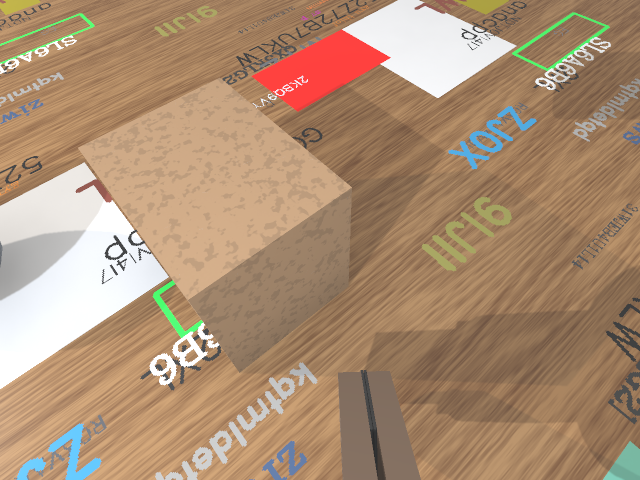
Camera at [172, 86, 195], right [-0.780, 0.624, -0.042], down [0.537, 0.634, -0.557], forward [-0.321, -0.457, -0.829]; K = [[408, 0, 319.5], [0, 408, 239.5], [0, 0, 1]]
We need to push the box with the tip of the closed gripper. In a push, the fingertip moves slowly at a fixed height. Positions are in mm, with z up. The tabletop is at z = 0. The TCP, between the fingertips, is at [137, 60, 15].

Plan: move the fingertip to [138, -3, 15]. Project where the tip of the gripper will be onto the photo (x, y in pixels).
[276, 290]

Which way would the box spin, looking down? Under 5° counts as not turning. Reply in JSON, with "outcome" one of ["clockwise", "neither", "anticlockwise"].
{"outcome": "neither"}

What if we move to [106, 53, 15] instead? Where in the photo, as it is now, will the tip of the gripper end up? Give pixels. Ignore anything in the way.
[405, 335]

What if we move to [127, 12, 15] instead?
[313, 299]
